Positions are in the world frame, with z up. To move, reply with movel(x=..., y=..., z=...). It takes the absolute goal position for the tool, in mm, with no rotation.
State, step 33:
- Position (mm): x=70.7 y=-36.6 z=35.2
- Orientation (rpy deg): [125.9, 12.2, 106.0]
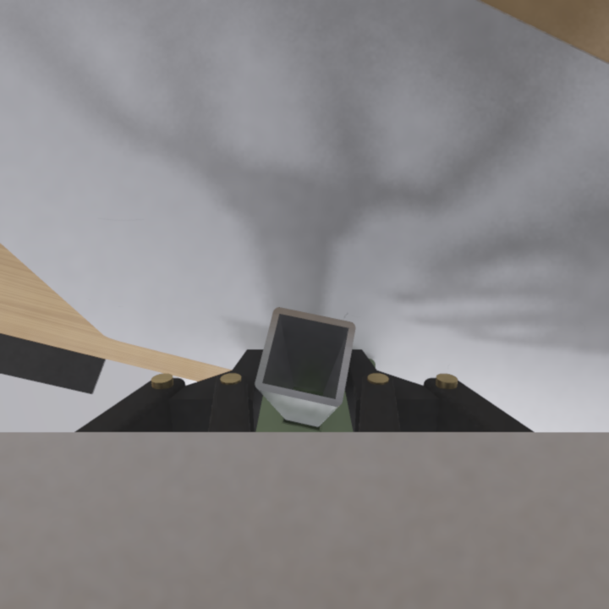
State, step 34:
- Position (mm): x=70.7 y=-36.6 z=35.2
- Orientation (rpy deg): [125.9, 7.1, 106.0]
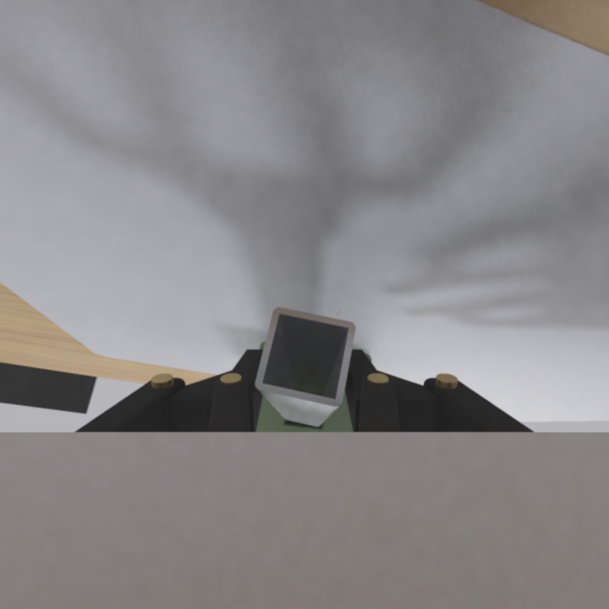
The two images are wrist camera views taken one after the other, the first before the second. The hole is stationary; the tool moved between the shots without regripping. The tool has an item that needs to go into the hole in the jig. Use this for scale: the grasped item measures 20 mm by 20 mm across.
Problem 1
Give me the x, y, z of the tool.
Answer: x=70.7 y=-36.6 z=35.2
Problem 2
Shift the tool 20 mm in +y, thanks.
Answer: movel(x=70.7, y=-16.6, z=35.2)
